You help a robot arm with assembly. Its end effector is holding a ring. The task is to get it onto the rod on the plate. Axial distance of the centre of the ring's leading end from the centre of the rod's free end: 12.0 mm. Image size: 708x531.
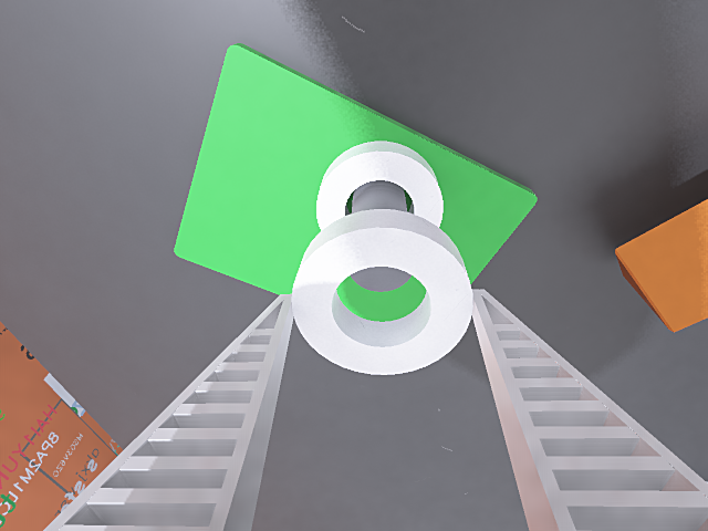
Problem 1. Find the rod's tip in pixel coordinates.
(380, 265)
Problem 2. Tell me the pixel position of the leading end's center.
(381, 285)
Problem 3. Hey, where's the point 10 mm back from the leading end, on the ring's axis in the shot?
(381, 303)
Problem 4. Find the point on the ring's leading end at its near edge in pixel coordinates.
(379, 208)
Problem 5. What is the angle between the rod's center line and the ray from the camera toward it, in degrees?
34
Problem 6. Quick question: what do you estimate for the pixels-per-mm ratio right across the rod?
2.8
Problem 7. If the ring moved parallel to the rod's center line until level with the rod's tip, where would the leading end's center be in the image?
(380, 265)
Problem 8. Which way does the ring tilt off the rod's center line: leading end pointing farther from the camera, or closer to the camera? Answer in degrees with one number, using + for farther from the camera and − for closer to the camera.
4
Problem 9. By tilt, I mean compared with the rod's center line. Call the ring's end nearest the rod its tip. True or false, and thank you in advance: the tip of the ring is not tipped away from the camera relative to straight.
False
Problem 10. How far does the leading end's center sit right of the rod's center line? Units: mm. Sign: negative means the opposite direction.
-0.1
